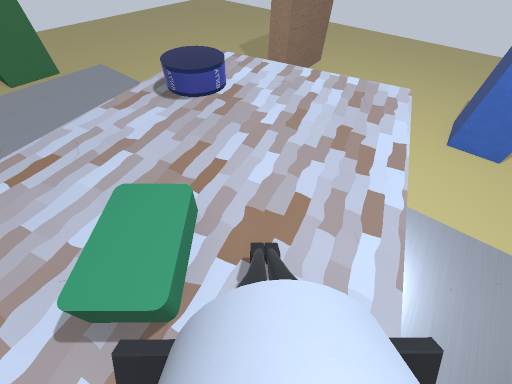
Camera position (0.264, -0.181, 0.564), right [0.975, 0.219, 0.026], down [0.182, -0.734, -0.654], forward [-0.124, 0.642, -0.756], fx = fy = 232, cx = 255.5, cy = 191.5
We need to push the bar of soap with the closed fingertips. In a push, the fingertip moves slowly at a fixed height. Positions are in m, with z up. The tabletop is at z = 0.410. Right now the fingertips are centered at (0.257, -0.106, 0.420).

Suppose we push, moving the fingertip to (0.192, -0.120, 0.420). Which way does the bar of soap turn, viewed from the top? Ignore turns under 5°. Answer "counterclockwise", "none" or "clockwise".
none

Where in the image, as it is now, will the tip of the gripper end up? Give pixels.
(166, 246)
